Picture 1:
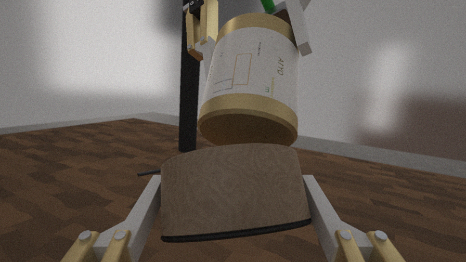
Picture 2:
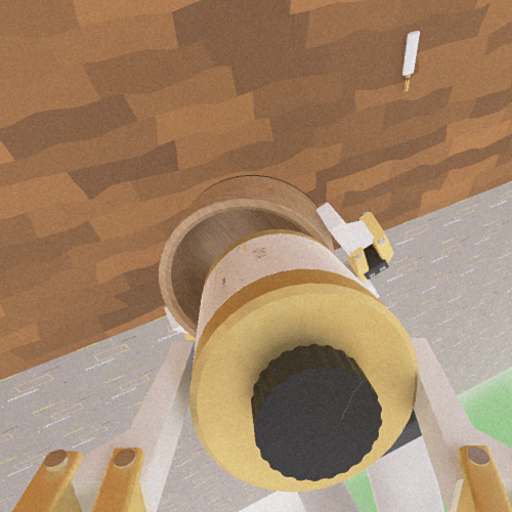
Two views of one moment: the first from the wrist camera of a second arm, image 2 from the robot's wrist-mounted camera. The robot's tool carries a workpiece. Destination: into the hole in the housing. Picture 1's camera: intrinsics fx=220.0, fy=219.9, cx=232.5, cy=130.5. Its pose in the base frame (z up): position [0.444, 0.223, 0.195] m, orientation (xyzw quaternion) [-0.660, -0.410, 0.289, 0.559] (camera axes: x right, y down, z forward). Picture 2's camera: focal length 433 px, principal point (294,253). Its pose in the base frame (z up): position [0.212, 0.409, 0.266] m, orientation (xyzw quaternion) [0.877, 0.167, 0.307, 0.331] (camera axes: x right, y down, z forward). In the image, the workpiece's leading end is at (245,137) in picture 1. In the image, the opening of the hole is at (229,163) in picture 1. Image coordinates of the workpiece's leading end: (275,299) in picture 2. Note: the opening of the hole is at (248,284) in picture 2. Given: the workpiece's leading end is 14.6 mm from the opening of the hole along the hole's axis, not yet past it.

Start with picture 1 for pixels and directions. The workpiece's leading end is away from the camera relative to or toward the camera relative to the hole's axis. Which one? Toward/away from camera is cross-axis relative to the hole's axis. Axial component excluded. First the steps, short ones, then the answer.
Picture 1: leading end at (245,137), hole at (229,163)
Picture 2: leading end at (275,299), hole at (248,284)
Let g be the gap along the axis, d the offset away from picture 1's camera, and s the offset to the right in picture 1
s ≈ 12.1 mm
In picture 1 it looks 15.6 mm out along the axis: 0.98 g - 0.21 d + 0.01 s = 15.6
In picture 2 it looks 13.0 mm across the axis (right is positive): -0.67 d + 0.74 s = 13.0
Solving: g = 14.5 mm, d = -6.0 mm
Answer: Toward
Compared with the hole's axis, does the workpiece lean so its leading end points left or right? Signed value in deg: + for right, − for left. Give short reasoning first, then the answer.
Leading end at (245,137)
50 mm back along its center line: (253,74)
If it were straight, that would be at (236,71)
The difference has a component of 16.5 px right
At about 1.38 px/mm, that's 16.5 / 1.38 = 12.0 mm
Its back end leans asin(12.0 / 50) = 14° that way, so its leading end points left
Answer: -14
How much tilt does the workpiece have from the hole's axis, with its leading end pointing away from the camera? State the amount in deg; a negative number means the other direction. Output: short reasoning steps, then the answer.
Leading end at (245,137)
50 mm back along its center line: (253,74)
If it were straight, that would be at (236,71)
The difference has a component of 3.5 px away from the camera
At about 0.81 px/mm, that's 3.5 / 0.81 = 4.3 mm
Its back end leans asin(4.3 / 50) = 5° that way, so its leading end points toward the camera
Answer: -5
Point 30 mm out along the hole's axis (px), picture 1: (225,120)
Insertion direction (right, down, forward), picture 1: [0.11, 0.93, -0.35]
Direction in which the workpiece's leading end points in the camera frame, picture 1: [-0.14, 0.90, -0.41]
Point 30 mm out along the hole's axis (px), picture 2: (241,321)
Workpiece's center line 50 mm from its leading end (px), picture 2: (294,352)
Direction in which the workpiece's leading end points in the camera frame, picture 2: [-0.16, -0.24, 0.96]
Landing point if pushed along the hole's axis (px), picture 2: (277,283)
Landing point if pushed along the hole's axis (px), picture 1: (248,159)
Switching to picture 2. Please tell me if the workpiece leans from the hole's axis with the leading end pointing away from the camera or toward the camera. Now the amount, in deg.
Away, 13°
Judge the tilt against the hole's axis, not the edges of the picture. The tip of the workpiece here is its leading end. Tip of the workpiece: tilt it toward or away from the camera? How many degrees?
Toward, 13°
